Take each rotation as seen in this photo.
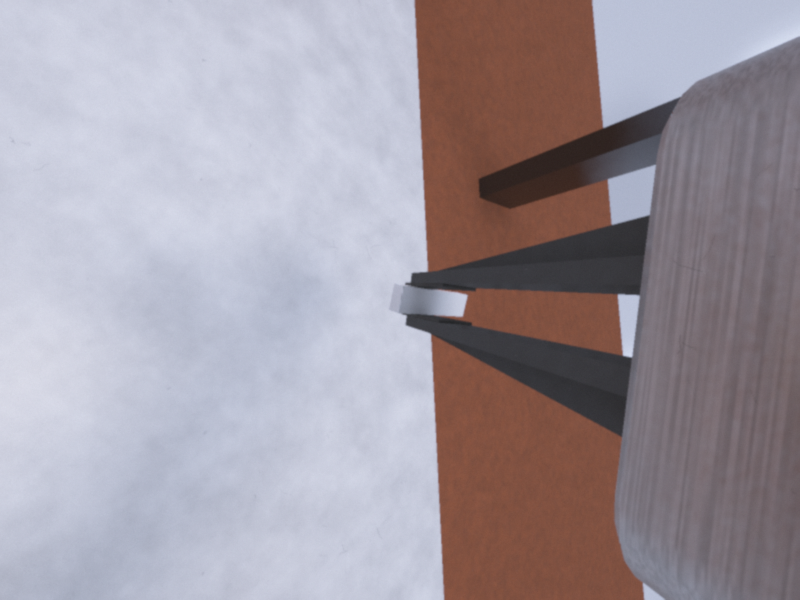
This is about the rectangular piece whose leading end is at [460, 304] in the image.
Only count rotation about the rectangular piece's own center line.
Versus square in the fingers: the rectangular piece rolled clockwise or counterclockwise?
clockwise

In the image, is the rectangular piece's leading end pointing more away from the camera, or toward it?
away
